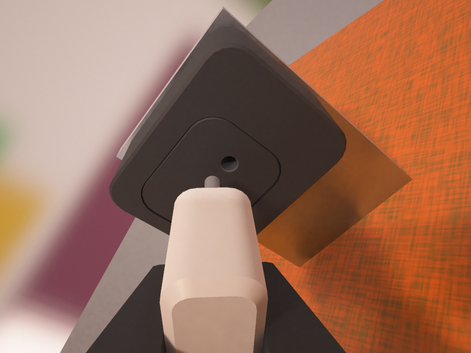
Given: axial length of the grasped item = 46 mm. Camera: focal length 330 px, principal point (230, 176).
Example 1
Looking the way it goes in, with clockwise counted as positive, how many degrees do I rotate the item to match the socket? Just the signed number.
+38
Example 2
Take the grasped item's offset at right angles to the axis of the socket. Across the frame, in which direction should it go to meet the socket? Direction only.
left
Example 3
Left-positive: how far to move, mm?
0.9 mm
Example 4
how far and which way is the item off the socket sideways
0.9 mm right
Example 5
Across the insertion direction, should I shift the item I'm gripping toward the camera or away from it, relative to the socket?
I should shift it toward the camera.
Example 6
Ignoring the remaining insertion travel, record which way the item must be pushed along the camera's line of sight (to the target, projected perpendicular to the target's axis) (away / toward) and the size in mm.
Toward, 4.3 mm
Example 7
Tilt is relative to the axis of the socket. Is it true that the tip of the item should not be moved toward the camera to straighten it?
No
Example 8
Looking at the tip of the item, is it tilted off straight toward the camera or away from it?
Away
